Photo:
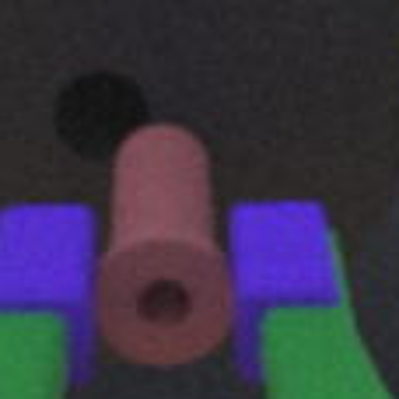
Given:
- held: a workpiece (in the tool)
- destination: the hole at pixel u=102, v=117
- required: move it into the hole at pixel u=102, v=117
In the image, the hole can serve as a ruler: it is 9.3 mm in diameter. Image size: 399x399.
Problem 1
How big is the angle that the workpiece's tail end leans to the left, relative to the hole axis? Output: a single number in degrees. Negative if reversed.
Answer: -3
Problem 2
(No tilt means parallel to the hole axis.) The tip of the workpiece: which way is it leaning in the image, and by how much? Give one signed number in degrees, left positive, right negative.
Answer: 3°
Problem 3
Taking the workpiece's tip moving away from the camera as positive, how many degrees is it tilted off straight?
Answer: -5°
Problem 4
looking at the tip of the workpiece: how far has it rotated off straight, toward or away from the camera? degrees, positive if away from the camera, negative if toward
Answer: -5°
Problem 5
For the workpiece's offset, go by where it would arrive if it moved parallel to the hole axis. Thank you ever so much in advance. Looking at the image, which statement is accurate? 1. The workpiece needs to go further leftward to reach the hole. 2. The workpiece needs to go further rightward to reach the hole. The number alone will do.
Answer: 1
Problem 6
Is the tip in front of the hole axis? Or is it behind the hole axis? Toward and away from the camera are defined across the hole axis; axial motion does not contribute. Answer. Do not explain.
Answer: Behind
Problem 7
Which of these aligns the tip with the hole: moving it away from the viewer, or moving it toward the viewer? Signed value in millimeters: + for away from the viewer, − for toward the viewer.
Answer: -3.8
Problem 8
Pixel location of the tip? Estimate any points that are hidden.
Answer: (161, 168)
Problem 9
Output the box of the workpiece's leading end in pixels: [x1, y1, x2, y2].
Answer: [115, 125, 207, 209]
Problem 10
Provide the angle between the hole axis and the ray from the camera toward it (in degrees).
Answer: 17
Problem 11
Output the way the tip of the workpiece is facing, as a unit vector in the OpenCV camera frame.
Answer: [-0.09, -0.46, 0.88]
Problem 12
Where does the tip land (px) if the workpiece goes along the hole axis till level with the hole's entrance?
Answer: (162, 163)
